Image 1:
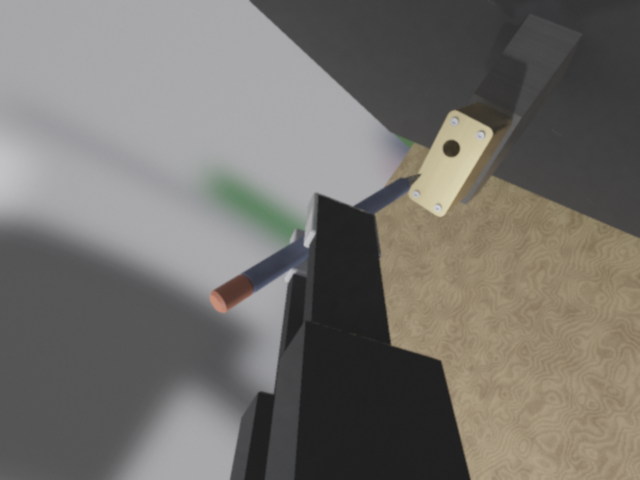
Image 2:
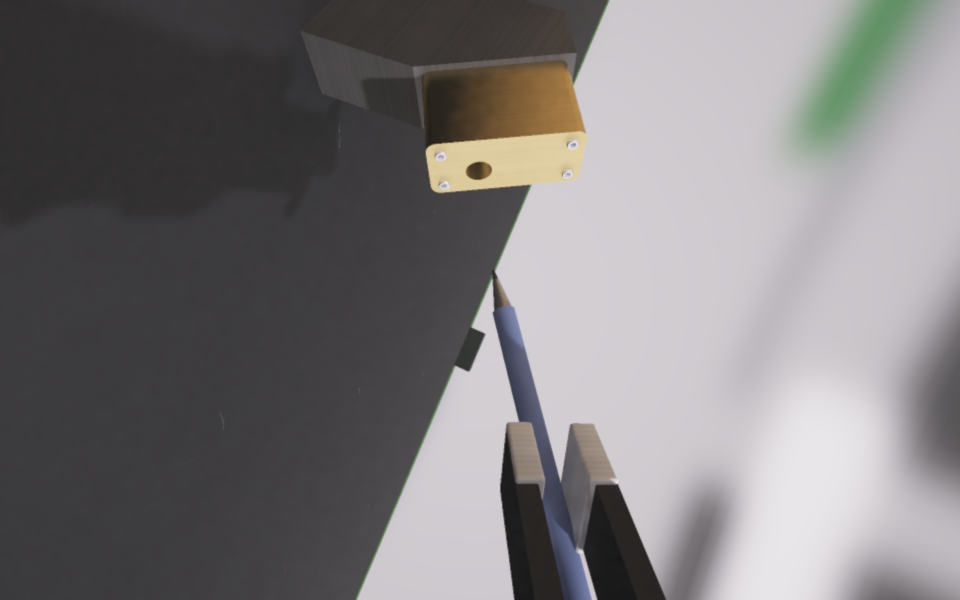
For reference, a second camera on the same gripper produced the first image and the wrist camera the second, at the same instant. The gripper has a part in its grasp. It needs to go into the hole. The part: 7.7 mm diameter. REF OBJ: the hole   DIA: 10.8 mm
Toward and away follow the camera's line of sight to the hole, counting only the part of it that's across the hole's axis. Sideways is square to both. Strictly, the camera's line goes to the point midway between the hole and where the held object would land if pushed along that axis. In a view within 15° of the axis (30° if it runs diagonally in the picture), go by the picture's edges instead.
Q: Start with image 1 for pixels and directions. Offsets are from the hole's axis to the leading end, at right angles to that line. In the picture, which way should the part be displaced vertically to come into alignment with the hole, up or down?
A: Up
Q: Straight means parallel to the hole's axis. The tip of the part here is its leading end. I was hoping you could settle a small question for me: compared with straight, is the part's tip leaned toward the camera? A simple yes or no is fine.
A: Yes
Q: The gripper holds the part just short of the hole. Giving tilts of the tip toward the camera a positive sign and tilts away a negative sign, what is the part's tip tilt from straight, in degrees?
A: +7°
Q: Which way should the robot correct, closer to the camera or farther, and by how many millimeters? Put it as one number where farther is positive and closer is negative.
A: +2.0 mm
